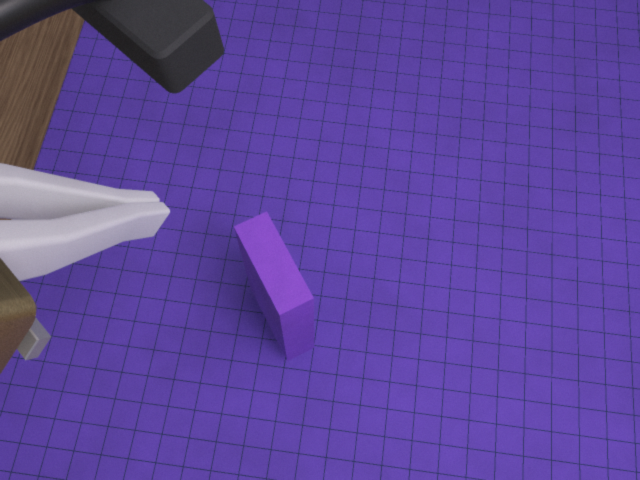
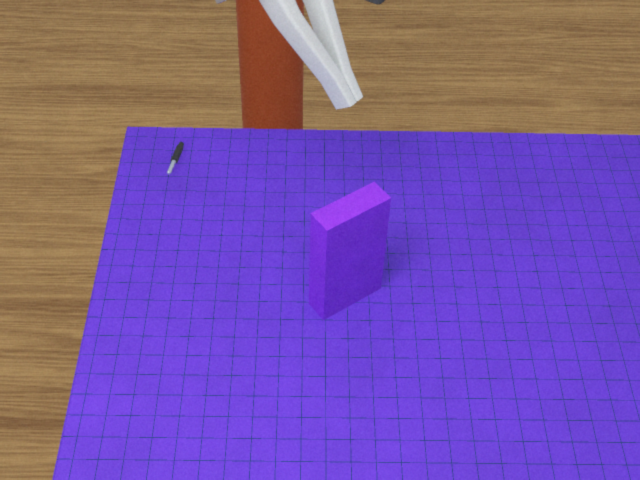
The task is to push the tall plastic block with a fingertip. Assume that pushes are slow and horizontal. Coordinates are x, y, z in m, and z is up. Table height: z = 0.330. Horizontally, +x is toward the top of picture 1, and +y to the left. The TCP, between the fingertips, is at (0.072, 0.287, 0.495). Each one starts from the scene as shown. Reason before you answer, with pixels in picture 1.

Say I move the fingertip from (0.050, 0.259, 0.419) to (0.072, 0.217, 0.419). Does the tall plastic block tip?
Center of mass: (277, 292)
Path: (222, 300) to (292, 266)
The push is 0.089 m up, and the edge of the base is 0.011 m past the center of mass.
Tipping takes table friction over about 0.1, and most tables have more.
Answer: Yes

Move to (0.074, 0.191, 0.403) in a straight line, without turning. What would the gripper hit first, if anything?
Path of the gripper's tip: (151, 214) to (334, 273)
Height above the table: 0.165 m to 0.073 m
After 0.069 m, a finger hits the tall plastic block at (255, 267).
Answer: The tall plastic block

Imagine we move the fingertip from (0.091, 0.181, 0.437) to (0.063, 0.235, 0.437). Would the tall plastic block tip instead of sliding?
Center of mass: (277, 292)
Path: (352, 225) to (261, 269)
The push is 0.107 m up, and the edge of the base is 0.011 m past the center of mass.
Tipping takes table friction over about 0.1, and most tables have more.
Answer: Yes
